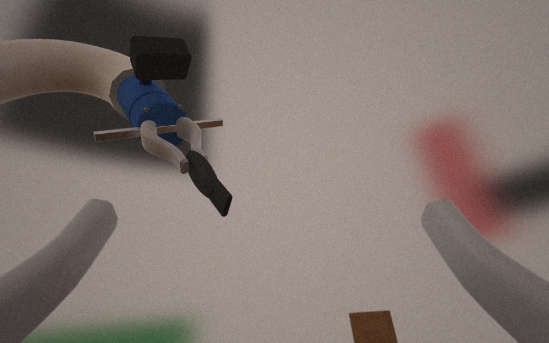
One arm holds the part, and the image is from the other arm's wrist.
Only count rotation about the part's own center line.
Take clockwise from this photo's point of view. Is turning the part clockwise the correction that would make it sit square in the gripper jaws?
no
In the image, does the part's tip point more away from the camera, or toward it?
toward
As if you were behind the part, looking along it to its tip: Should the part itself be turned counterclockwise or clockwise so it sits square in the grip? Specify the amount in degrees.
clockwise, 13 degrees
